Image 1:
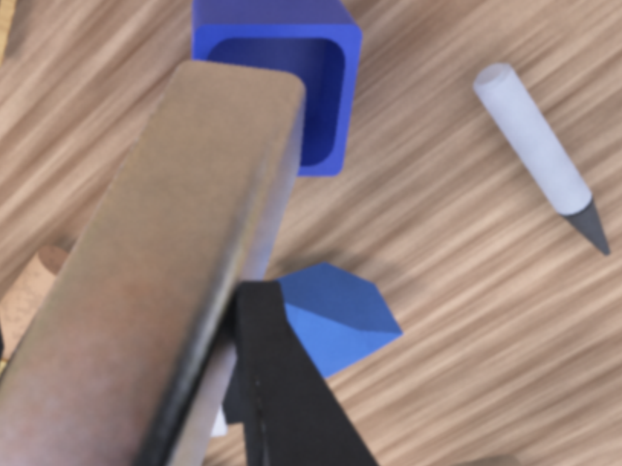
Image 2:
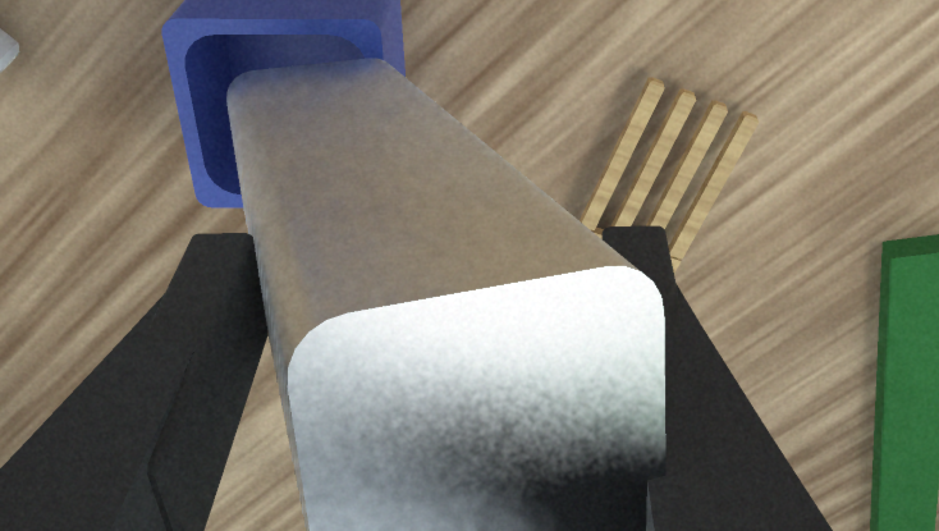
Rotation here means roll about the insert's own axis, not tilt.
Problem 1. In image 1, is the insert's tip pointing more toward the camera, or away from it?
Away
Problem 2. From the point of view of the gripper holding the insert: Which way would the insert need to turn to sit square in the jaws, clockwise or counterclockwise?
Clockwise
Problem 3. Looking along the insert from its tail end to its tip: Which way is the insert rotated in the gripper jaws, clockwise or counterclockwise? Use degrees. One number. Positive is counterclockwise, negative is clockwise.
2
